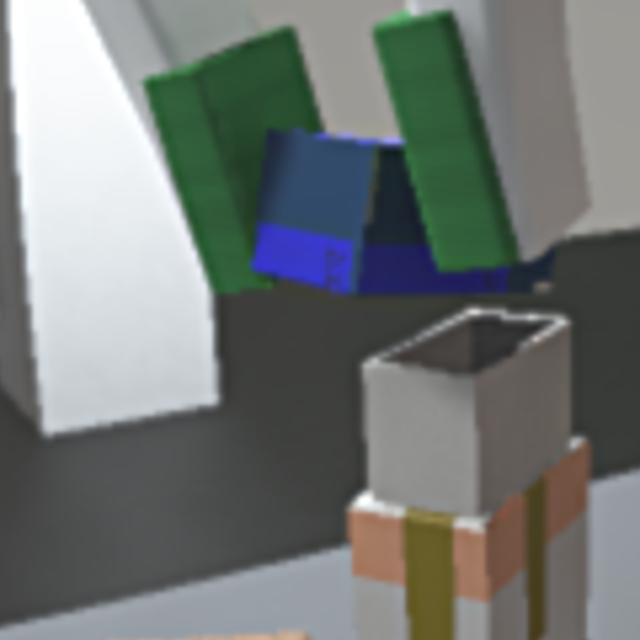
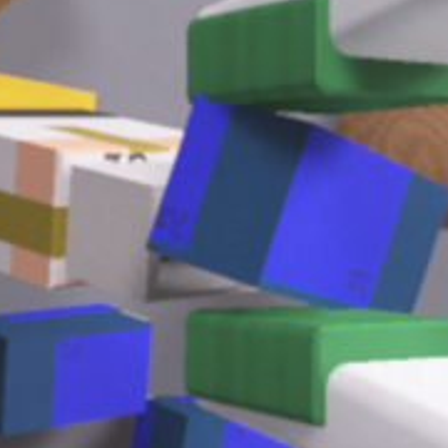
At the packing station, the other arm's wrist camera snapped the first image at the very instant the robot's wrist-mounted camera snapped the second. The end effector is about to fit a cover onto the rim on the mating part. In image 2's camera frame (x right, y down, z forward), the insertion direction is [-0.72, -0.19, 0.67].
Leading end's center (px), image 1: (404, 282)
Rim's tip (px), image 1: (473, 340)
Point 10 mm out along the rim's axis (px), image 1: (471, 261)
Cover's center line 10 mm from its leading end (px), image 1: (414, 200)
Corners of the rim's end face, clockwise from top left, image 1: (363, 364), (471, 309), (571, 319), (474, 377)
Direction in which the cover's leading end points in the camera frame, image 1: [-0.13, 0.98, 0.13]
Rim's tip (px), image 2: (239, 237)
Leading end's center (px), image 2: (252, 201)
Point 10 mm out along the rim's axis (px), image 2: (292, 252)
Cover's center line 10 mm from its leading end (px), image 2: (317, 221)
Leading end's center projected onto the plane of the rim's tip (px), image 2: (210, 190)
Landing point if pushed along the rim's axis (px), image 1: (406, 346)
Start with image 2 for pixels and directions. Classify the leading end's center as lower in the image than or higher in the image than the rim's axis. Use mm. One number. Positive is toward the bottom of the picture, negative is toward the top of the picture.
-4.8
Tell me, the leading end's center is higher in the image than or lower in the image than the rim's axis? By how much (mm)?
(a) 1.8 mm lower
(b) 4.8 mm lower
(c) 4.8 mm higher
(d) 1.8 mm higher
c
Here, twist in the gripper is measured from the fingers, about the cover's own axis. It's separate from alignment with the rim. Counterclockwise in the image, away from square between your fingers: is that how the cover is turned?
No
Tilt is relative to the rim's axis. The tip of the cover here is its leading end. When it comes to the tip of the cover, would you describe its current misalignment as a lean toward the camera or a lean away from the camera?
Toward
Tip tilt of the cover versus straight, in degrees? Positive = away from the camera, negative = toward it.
-9.7°
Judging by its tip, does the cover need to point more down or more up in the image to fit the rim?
down
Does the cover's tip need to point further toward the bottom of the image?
Yes
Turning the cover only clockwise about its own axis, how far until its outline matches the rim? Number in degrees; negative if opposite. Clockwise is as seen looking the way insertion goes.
-16.9
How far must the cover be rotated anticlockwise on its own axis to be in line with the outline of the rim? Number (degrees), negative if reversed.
16.9
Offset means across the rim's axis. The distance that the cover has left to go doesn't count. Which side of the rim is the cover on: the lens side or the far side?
the lens side
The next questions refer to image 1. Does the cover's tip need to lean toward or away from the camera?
It needs to lean away from the camera.
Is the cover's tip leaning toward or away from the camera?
It's leaning toward the camera.
